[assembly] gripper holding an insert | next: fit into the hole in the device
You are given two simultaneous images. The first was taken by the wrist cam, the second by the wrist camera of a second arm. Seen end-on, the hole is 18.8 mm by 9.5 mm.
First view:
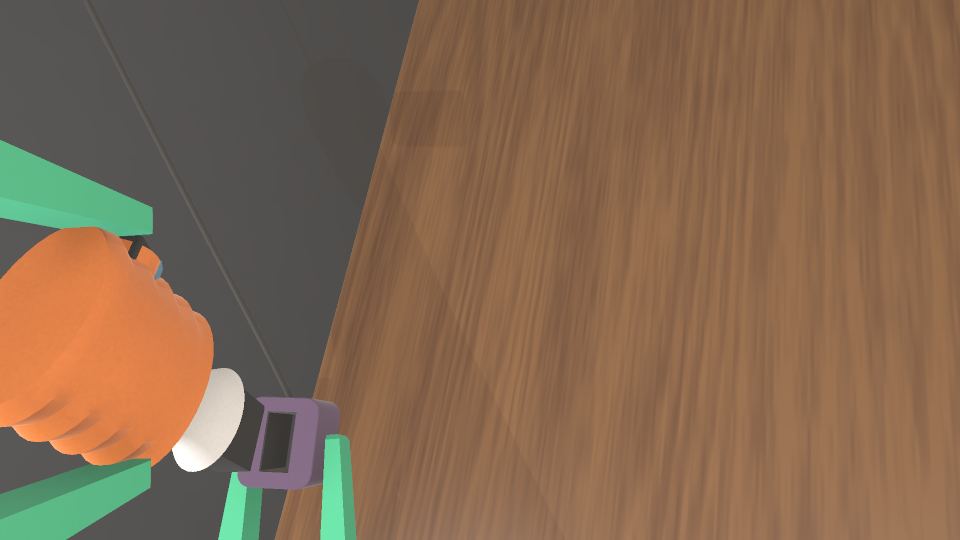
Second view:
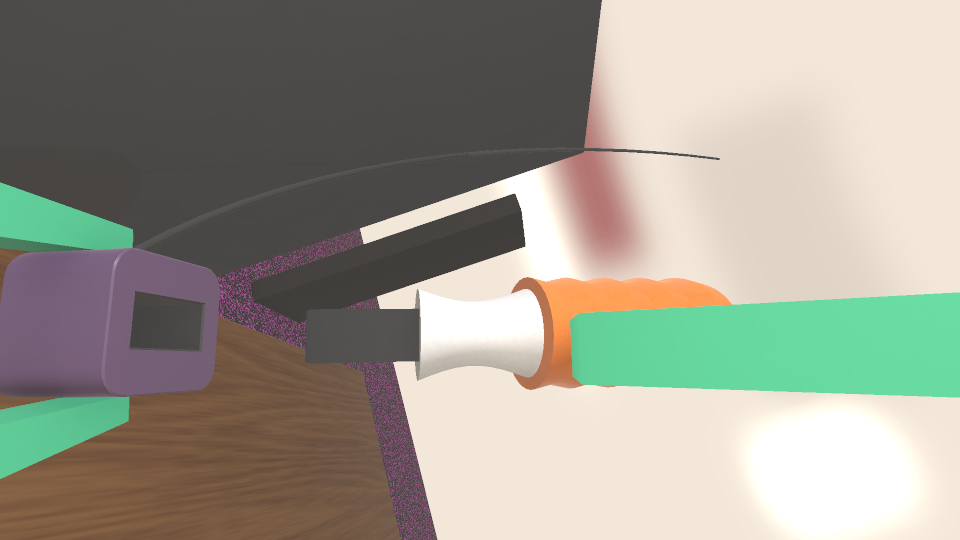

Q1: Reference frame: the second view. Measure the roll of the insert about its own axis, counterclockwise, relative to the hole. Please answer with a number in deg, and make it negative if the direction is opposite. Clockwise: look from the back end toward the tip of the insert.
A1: 4
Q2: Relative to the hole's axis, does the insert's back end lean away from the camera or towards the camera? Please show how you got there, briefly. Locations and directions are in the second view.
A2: If it were straight, the insert would be seen about 65° from end-on
It's seen about 82° from end-on
Its back end leans 82 - 65 = 17° away from the camera, so its tip points towards the camera
Answer: away
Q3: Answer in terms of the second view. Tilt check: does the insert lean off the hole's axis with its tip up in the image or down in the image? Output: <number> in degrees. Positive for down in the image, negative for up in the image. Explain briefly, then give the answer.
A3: Tip at (313, 335)
30 mm back along its center line: (471, 333)
If it were straight, that would be at (471, 331)
The difference has a component of 2.6 px down in the image
At about 5.31 px/mm, that's 2.6 / 5.31 = 0.5 mm
Its back end leans asin(0.5 / 30) = 1° that way, so its tip points up in the image
Answer: -1
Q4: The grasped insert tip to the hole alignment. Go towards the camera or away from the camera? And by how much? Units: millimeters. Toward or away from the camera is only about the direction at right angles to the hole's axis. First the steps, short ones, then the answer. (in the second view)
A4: The second view: tip at (313, 335), hole at (171, 323)
The first view: tip at (243, 439), hole at (277, 441)
Let g be the gap along the axis, d the offset away from the second view's camera, and s the offset downward in the second view
s ≈ 2.9 mm
In the second view it looks 23.1 mm out along the axis: 0.79 g + 0.61 d - 0.01 s = 23.1
In the first view it looks -0.9 mm across the axis (down is positive): -1.0 d - 0.02 s = -0.9
Solving: g = 28.6 mm, d = 0.8 mm
Answer: 0.8 mm towards
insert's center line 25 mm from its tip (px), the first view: (197, 409)
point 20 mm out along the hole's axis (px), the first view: (247, 442)
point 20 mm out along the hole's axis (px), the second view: (269, 321)
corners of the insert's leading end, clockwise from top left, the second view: (306, 310), (320, 313), (319, 356), (305, 362)
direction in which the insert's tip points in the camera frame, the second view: [-0.99, -0.01, -0.16]
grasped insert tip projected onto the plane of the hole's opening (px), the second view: (173, 339)
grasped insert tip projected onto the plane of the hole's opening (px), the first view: (286, 438)
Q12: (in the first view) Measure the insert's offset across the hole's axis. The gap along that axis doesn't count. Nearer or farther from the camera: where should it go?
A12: farther
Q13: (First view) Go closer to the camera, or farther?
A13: Farther.
